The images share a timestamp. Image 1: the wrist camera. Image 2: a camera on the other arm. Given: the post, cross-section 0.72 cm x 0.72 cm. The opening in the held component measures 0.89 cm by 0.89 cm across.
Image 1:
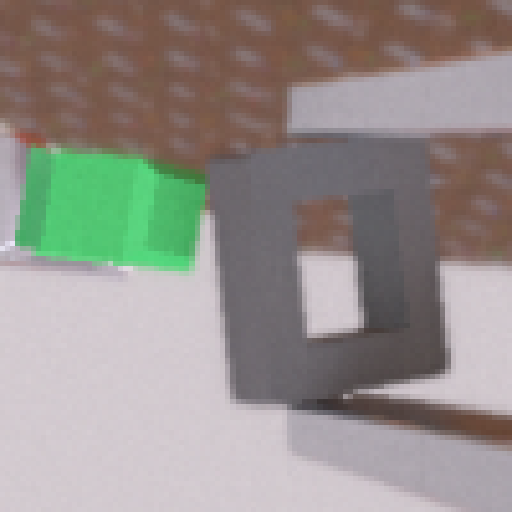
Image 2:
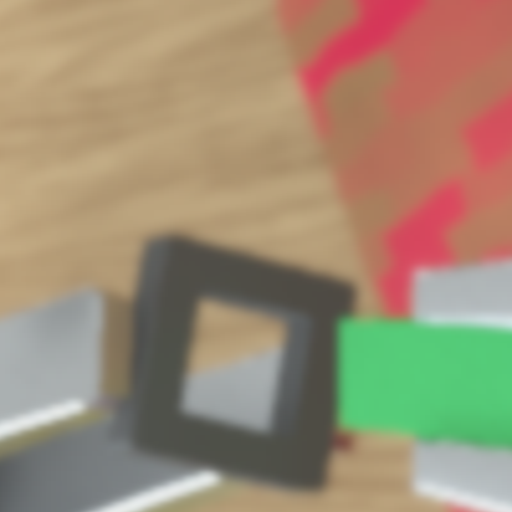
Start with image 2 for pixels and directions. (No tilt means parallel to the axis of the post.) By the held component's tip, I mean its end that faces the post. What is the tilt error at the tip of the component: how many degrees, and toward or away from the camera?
6° toward the camera
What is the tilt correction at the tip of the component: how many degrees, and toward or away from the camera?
6° away from the camera
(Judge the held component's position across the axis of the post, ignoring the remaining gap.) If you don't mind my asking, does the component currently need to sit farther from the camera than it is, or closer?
farther
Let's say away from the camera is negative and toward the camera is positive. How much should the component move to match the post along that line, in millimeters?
-3 mm
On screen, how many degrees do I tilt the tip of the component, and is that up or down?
6°, down
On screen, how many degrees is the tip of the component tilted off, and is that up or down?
6°, up
